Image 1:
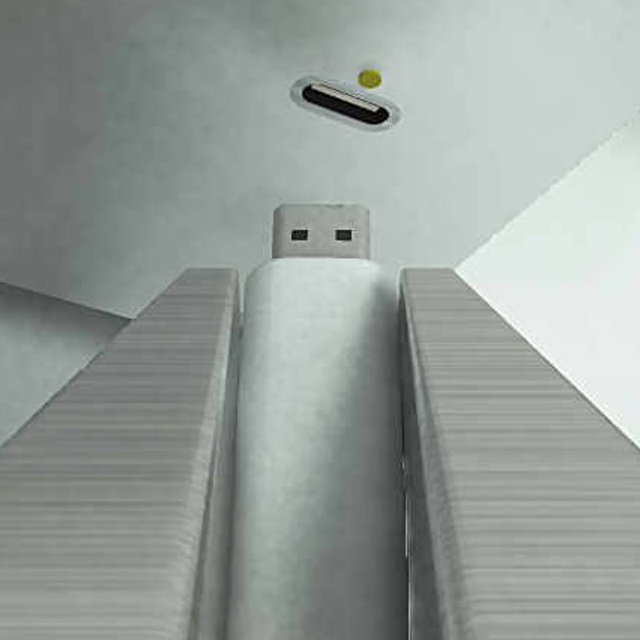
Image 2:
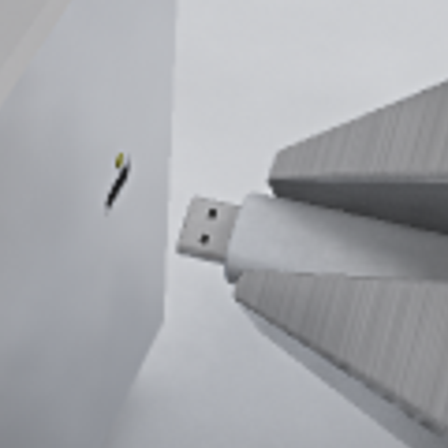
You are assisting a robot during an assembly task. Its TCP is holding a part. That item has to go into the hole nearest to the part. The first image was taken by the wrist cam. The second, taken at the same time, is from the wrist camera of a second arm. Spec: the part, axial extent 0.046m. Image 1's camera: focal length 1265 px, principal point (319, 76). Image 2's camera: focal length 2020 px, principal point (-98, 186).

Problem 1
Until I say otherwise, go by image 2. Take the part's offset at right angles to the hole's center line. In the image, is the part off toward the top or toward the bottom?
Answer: Bottom

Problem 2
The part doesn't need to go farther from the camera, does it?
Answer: No, it doesn't.

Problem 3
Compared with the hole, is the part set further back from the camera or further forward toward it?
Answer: Further back
